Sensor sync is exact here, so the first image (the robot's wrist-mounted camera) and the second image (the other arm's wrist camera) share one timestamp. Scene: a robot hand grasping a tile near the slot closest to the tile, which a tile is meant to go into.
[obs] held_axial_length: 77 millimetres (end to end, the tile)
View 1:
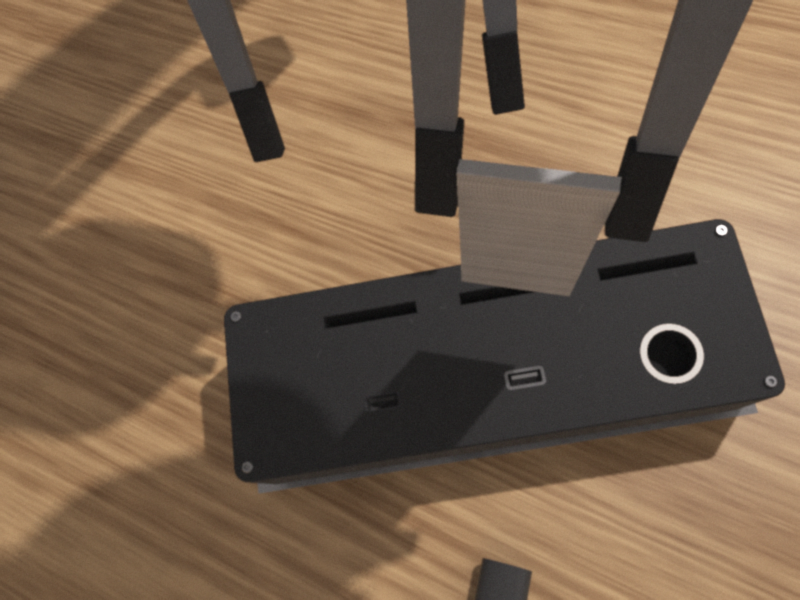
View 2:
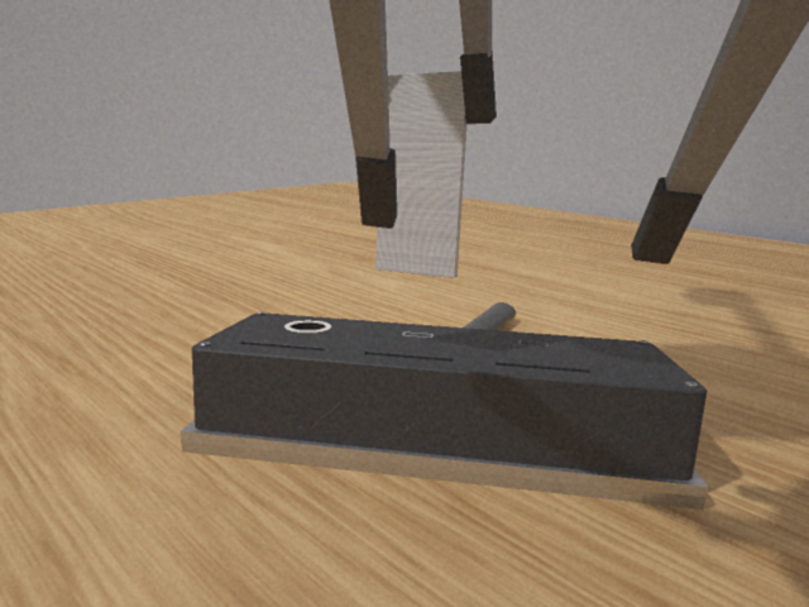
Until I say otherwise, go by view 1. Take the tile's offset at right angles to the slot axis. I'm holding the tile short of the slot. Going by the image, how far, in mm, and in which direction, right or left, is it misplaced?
3 mm, right
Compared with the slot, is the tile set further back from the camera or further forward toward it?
Further forward
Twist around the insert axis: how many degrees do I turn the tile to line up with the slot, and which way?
19°, counterclockwise
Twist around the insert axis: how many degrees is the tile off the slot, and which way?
19°, clockwise
